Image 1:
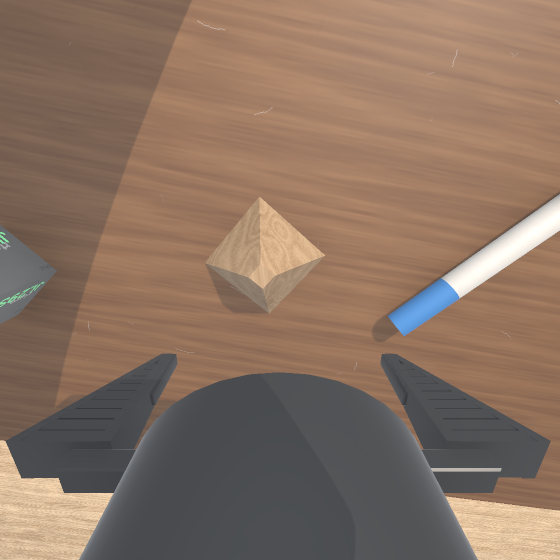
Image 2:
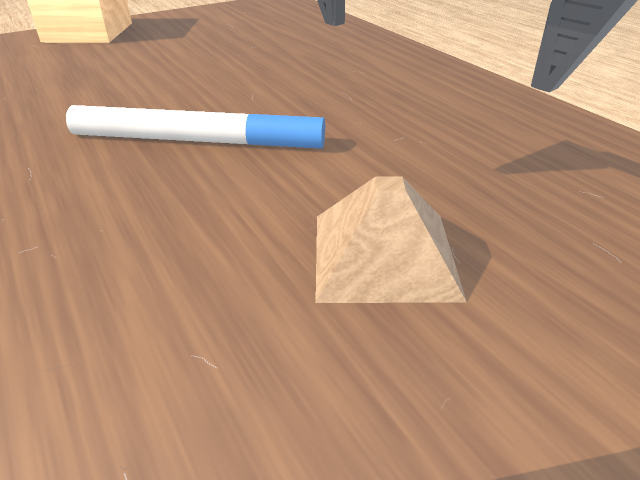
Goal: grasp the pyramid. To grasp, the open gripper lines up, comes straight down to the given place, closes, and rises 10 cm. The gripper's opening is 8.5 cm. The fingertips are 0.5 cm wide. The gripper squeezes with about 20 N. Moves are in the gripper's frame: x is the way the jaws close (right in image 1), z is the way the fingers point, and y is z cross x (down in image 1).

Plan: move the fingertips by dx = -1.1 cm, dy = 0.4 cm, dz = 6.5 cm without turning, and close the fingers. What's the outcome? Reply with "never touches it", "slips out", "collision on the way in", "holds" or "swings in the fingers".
slips out

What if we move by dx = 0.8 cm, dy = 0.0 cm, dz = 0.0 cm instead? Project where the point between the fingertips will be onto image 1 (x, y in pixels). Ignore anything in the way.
(297, 358)

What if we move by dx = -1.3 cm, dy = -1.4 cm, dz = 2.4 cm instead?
(252, 304)
